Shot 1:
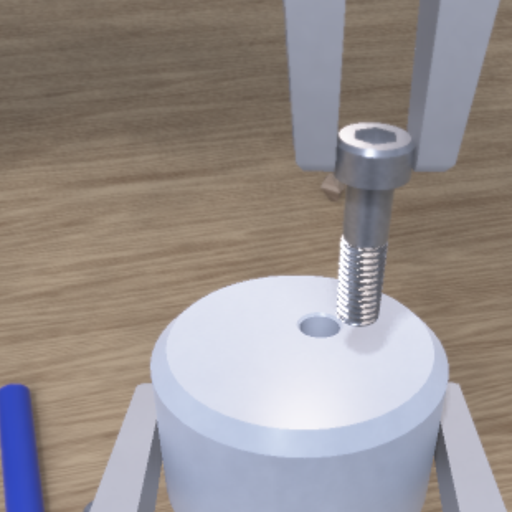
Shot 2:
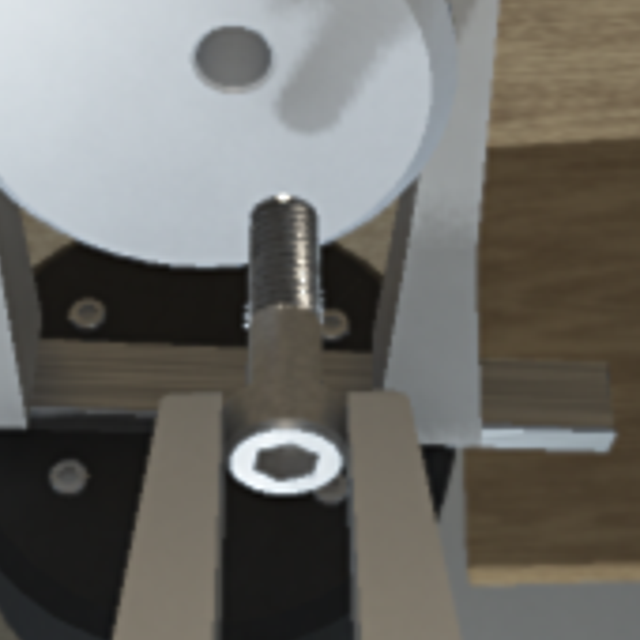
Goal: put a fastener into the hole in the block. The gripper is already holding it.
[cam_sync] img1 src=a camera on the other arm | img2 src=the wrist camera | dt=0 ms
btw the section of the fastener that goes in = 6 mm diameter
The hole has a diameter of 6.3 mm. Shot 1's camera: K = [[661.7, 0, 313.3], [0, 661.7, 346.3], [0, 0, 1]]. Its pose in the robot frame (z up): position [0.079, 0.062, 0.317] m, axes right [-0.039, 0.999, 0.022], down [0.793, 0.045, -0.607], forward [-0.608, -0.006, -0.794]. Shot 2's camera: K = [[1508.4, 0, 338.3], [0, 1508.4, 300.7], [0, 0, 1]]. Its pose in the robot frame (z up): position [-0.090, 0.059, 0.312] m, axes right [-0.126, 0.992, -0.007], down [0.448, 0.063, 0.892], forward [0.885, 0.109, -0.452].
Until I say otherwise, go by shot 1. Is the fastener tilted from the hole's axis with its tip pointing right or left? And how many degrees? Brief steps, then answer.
Tip at [357, 314]
20 mm back along its center line: [371, 177]
If it were straight, that would be at [369, 172]
The difference has a component of 1.5 px right
At about 8.46 px/mm, that's 1.5 / 8.46 = 0.2 mm
Its tail end leans asin(0.2 / 20) = 1° that way, so its tip points left
Answer: Left, 1°

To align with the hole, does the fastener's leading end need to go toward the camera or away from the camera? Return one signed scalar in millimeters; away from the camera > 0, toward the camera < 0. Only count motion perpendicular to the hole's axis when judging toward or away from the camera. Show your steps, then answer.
Shot 1: tip at [357, 314], hole at [319, 324]
Shot 2: tip at [283, 217], hole at [233, 60]
Let g be the gap along the axis, d the offset away from shot 1's camera, and s the offset to the right in shot 1
s ≈ 5.4 mm
In shot 1 it looks 1.6 mm out along the axis: 0.84 g + 0.55 d - 0.02 s = 1.6
In shot 2 it looks 13.0 mm out along the axis: 0.6 g - 0.8 d + 0.07 s = 13.0
Solving: g = 8.3 mm, d = -9.6 mm
Answer: 9.6

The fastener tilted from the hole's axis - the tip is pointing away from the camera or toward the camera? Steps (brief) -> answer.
Tip at [357, 314]
20 mm back along its center line: [371, 177]
If it were straight, that would be at [369, 172]
The difference has a component of 4.0 px toward the camera
At about 3.04 px/mm, that's 4.0 / 3.04 = 1.3 mm
Its tail end leans asin(1.3 / 20) = 4° that way, so its tip points away from the camera
Answer: Away
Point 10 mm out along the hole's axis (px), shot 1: [322, 267]
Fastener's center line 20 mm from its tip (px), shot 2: [285, 408]
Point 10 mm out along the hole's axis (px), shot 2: [231, 136]
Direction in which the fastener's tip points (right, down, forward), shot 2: [-0.03, -0.76, 0.65]
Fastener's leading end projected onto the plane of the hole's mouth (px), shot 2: [283, 154]
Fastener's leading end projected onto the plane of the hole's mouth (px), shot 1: [353, 363]

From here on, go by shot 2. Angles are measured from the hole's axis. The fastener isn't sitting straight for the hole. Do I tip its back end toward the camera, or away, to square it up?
Toward
